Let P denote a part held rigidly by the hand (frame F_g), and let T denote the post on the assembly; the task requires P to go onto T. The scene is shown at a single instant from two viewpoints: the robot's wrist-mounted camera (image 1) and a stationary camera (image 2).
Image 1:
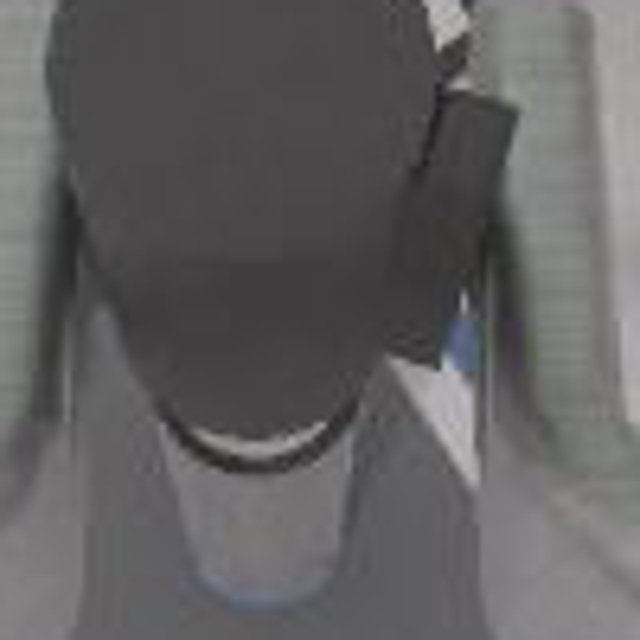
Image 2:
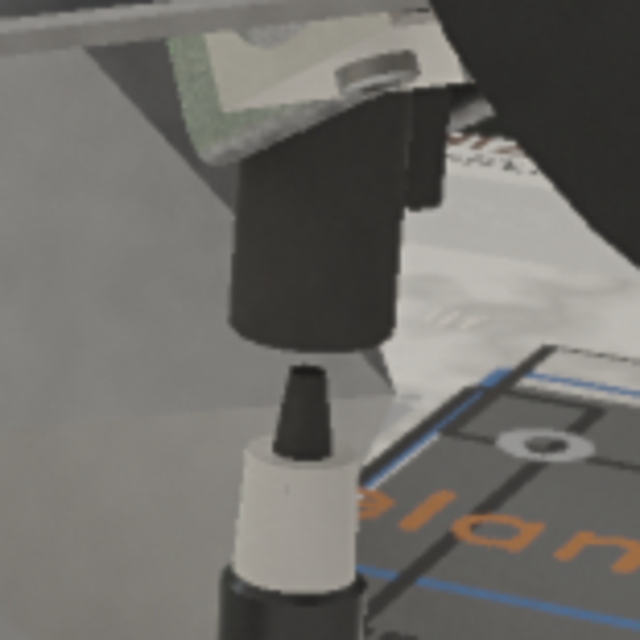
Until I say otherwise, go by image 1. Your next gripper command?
It's lined up and straight, so guide it straight on.
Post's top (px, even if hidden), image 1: [254, 315]
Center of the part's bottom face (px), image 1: [253, 304]
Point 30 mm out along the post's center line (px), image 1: [246, 162]
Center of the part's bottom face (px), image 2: [310, 329]
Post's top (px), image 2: [308, 370]
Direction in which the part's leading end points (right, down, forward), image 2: [-0.01, 0.95, 0.32]
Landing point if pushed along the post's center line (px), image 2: [308, 370]
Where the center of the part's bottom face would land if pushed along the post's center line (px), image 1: [254, 315]
